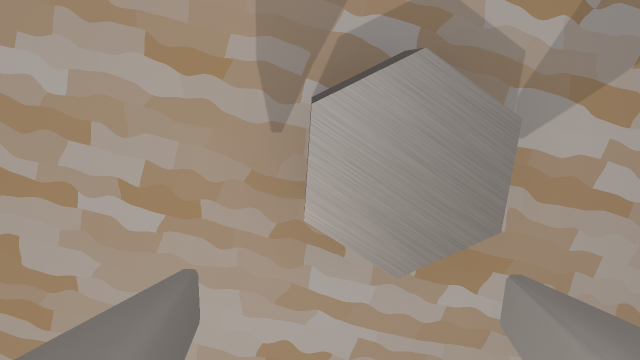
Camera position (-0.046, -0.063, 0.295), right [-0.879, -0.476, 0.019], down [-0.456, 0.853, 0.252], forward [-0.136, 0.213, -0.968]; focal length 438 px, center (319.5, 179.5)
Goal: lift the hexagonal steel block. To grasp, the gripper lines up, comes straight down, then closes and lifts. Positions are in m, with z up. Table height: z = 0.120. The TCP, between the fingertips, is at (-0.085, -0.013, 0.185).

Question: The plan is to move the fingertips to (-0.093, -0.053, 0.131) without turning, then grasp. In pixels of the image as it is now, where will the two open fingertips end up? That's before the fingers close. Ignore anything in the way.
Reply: (296, 147) and (516, 152)

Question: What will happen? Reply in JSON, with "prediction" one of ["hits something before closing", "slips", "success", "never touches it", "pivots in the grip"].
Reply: {"prediction": "success"}
